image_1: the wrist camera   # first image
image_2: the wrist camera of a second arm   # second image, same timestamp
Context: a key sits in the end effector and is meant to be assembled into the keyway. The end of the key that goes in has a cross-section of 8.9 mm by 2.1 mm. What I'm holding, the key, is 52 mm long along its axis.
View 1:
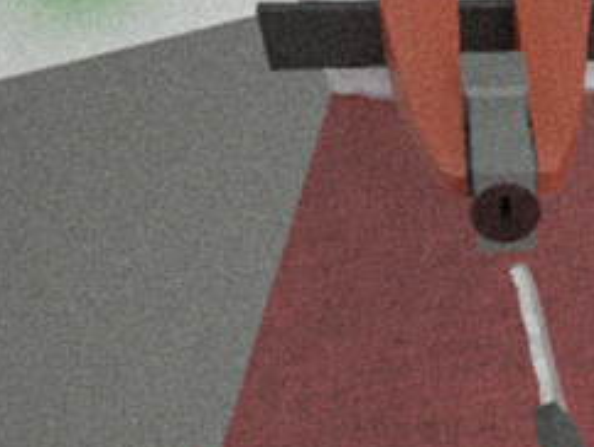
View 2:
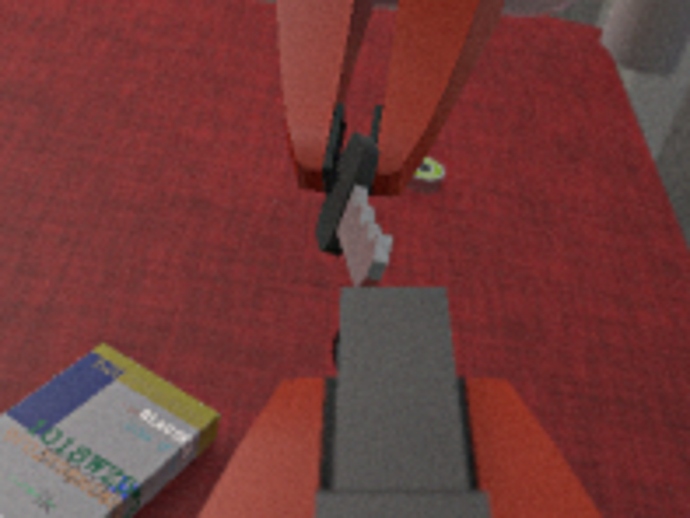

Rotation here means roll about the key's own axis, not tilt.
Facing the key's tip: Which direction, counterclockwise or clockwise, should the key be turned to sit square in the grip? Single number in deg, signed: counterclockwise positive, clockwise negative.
+19
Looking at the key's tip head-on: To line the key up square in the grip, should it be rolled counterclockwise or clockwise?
Counterclockwise
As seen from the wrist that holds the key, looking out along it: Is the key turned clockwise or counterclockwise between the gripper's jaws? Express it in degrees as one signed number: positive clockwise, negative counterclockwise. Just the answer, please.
-19
